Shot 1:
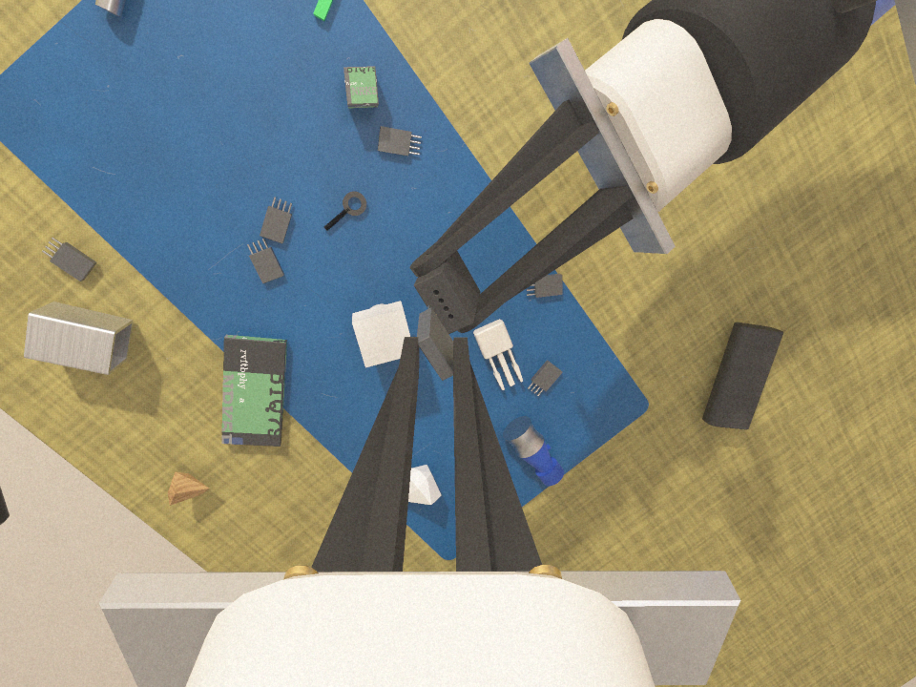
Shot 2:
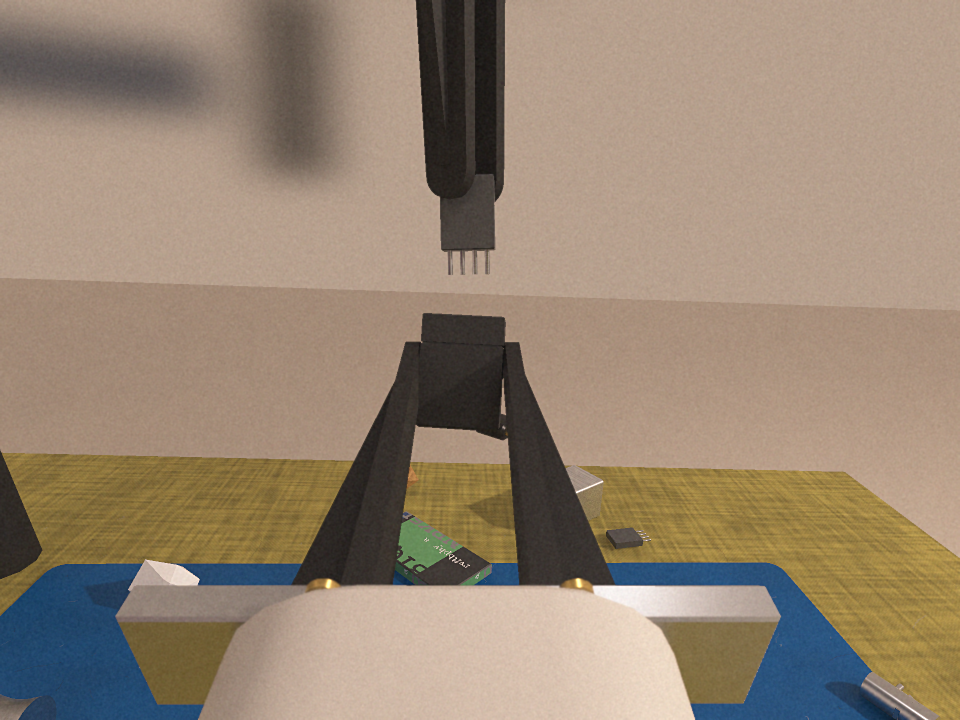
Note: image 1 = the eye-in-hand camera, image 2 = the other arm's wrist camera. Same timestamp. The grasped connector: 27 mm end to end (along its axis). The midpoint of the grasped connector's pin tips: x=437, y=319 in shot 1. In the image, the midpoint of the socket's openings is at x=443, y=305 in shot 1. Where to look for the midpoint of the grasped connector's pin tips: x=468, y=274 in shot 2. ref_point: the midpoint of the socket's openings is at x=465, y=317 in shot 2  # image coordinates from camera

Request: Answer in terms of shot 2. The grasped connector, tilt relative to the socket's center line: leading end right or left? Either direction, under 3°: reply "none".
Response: Right
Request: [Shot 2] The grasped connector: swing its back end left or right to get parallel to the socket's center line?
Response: Right
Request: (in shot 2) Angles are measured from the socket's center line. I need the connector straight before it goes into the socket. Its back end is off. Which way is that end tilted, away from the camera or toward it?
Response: Toward the camera.
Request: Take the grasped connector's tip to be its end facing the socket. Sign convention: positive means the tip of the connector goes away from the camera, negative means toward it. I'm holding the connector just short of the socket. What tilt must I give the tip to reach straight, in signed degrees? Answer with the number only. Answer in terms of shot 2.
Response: -6.5
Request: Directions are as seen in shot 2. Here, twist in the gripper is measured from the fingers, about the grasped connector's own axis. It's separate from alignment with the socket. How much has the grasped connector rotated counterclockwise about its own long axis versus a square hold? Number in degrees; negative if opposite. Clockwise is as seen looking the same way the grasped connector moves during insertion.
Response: 30.4
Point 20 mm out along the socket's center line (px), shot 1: x=434, y=330
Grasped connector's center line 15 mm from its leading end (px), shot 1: x=436, y=340
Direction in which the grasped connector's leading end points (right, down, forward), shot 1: [-0.01, -0.47, 0.88]
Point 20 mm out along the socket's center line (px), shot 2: x=469, y=247
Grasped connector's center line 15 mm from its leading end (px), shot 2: x=467, y=220
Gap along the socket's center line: 12 mm
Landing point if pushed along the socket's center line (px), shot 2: x=466, y=317
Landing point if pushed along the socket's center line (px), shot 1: x=443, y=304
